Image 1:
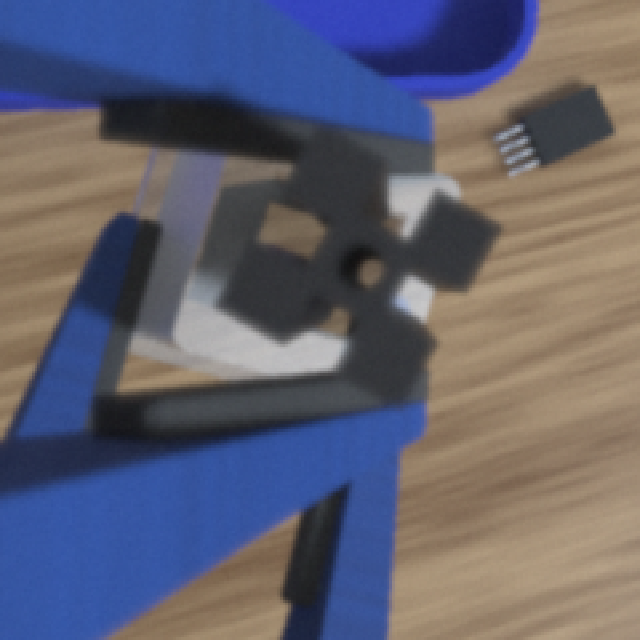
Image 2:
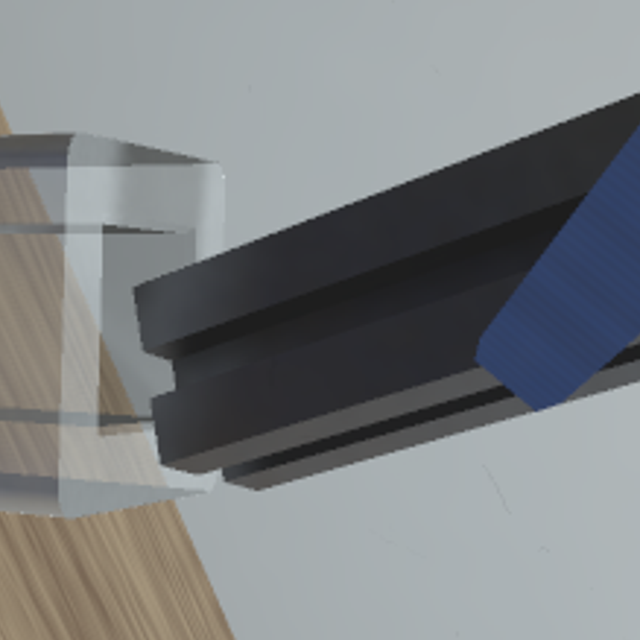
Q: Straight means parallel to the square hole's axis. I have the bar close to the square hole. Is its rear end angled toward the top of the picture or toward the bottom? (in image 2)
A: Top

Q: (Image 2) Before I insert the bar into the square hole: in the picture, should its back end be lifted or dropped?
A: Dropped

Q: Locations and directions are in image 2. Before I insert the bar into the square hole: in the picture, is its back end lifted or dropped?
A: Lifted

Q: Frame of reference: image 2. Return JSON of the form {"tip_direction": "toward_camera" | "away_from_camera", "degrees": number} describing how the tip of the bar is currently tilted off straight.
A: {"tip_direction": "away_from_camera", "degrees": 5}

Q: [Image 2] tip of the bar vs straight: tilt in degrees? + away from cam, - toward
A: +5°

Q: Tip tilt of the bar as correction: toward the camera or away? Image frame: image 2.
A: As correction, the tip should be tilted 5° toward the camera.

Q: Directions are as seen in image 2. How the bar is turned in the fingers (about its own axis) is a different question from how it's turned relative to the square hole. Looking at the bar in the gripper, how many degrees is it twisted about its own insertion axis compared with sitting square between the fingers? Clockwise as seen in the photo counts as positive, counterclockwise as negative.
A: 28°

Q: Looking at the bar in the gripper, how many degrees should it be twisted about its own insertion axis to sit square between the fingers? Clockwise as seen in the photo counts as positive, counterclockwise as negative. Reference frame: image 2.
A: -28°

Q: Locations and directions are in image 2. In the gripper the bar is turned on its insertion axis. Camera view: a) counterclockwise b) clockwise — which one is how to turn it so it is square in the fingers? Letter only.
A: a

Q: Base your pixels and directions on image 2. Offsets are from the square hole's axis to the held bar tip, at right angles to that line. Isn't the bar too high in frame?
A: No

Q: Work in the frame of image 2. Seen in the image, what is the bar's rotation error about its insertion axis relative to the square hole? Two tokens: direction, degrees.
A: clockwise 13

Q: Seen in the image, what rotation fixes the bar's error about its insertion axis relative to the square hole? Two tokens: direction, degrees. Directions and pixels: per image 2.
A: anticlockwise 13
